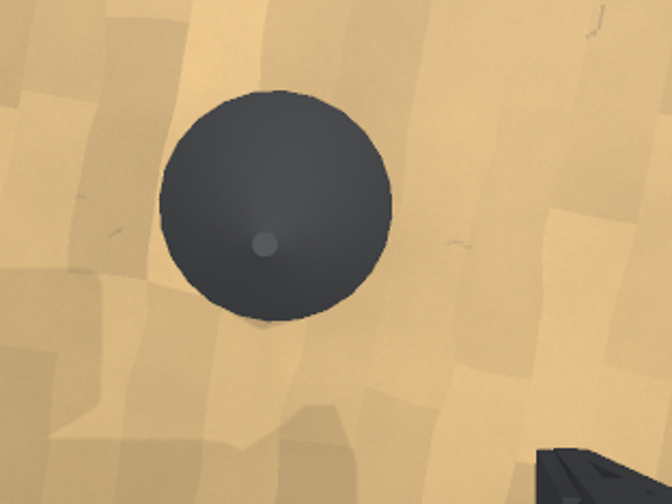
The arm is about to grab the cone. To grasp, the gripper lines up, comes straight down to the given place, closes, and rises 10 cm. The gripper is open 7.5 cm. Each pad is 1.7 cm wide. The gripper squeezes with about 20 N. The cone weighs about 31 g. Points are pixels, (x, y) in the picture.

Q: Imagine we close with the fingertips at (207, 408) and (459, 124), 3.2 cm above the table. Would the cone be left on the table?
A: Yes
